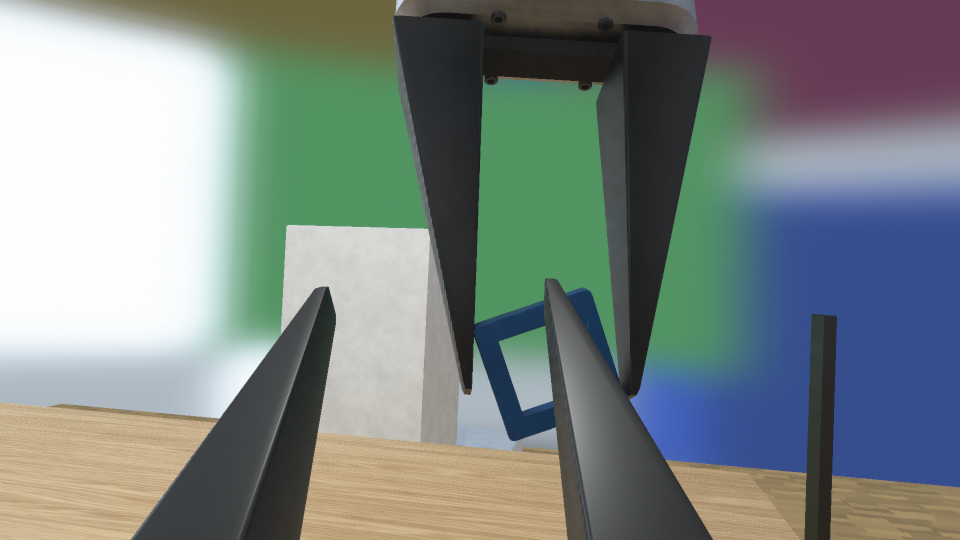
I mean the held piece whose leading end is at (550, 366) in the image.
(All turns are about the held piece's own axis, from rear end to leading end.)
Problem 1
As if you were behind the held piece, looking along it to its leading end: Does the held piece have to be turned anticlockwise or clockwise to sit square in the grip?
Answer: Anticlockwise

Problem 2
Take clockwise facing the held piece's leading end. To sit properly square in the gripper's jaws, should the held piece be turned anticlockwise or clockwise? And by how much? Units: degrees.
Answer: Clockwise, 21°
